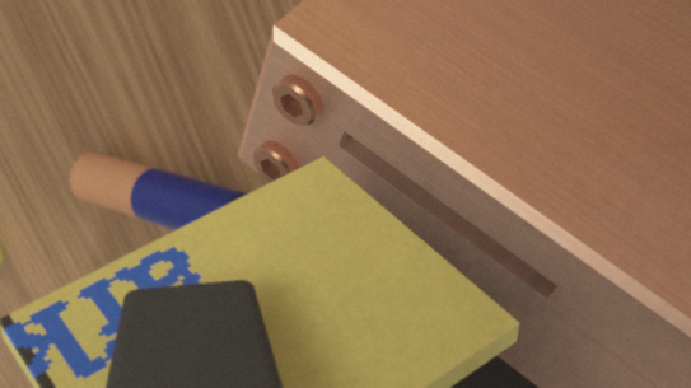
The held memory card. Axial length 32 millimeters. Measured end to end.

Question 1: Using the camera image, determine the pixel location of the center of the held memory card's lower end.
(413, 239)
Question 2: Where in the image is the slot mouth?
(443, 212)
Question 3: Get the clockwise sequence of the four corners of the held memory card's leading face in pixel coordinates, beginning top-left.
(324, 155), (521, 322), (518, 340), (324, 172)
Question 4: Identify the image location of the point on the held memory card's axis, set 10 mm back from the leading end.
(319, 294)
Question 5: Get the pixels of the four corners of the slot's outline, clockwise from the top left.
(344, 131), (558, 286), (547, 298), (338, 145)
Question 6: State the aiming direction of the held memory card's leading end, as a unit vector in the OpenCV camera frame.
[0.82, -0.34, 0.47]
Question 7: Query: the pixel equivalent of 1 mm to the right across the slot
10.7
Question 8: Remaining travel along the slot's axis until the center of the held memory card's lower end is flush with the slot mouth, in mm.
10.1 mm
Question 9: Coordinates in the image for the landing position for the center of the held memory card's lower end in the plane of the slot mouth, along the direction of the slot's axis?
(470, 168)
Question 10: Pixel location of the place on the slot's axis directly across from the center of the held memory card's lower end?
(387, 282)
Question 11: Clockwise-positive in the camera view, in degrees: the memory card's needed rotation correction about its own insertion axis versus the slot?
19°
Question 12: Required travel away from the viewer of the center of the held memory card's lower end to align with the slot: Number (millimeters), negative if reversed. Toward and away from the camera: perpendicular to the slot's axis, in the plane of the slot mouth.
7.8
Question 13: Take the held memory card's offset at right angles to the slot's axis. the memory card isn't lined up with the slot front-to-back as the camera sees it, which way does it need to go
back, away from the camera
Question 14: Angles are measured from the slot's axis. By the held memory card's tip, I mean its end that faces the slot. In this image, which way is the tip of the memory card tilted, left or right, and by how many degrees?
Right, 18 degrees
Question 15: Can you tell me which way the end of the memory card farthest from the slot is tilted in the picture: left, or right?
Left
